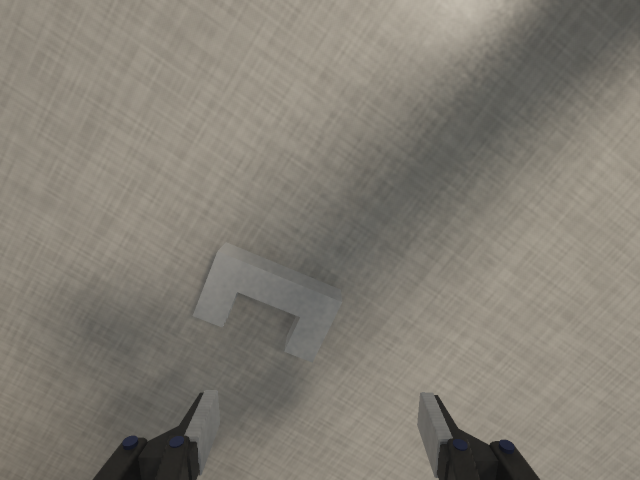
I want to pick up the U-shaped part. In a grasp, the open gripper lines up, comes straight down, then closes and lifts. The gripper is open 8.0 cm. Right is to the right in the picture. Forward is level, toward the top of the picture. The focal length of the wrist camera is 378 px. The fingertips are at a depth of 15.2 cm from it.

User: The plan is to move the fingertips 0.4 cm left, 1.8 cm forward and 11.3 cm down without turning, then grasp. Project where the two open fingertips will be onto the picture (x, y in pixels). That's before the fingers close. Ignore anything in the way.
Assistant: (255, 269) and (373, 270)

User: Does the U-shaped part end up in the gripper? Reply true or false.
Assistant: false
